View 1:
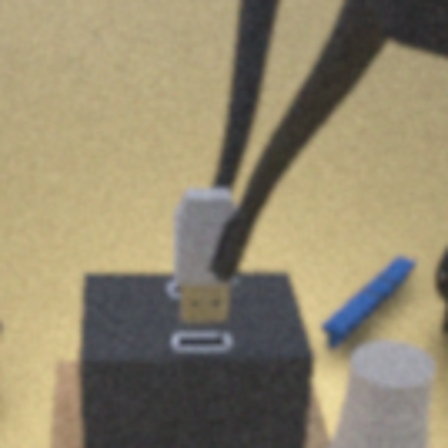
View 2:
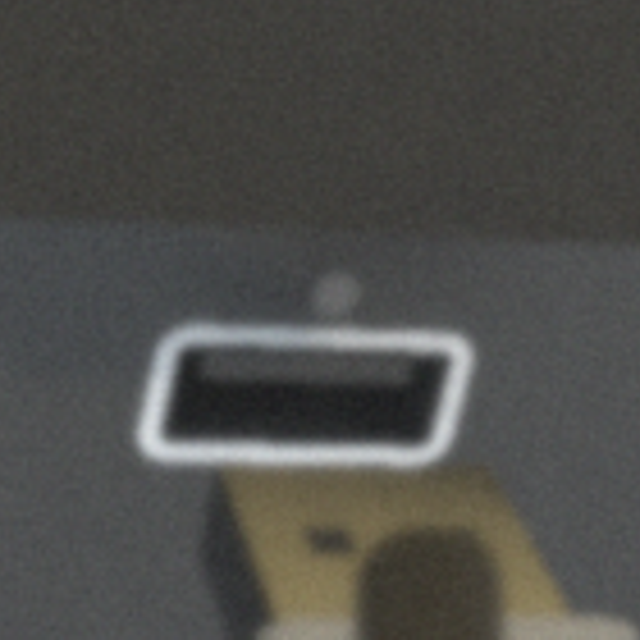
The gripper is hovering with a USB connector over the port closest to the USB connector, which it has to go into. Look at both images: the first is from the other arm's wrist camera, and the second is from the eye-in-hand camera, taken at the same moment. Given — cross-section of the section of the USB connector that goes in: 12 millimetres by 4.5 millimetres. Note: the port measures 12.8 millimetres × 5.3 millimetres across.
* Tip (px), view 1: (203, 316)
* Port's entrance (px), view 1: (201, 341)
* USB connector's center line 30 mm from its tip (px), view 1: (207, 214)
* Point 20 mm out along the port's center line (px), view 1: (204, 273)
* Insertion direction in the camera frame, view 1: [-0.02, 0.90, 0.43]
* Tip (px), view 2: (345, 507)
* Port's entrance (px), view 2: (307, 396)
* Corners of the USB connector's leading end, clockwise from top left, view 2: (215, 457), (491, 461), (469, 555), (194, 555)
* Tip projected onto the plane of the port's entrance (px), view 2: (303, 393)
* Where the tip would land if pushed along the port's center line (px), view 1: (202, 342)
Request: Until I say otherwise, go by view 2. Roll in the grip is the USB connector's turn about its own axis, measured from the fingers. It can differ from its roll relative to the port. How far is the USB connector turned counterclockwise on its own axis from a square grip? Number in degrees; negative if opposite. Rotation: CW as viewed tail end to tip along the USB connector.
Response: -12
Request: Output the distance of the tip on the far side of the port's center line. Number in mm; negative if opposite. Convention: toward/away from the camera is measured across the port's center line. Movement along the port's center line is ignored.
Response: -0.2
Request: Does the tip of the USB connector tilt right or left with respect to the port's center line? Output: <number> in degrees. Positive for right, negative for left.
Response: -3
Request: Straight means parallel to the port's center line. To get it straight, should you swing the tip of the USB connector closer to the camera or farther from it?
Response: closer
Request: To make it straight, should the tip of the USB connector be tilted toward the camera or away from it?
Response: The tip should be tilted 4° toward the camera.
